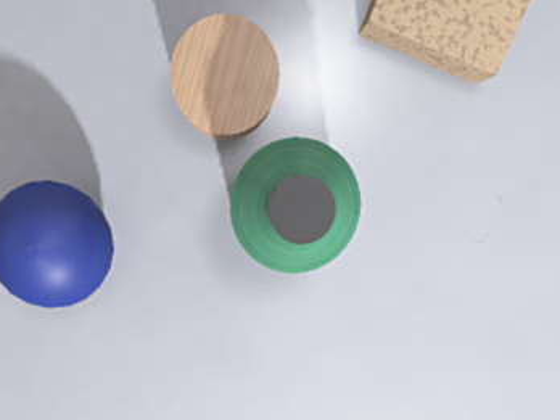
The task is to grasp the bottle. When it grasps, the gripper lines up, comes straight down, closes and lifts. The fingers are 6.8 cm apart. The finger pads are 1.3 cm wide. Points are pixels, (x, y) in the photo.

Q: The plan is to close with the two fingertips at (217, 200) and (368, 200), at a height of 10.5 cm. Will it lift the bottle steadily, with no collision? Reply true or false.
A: true
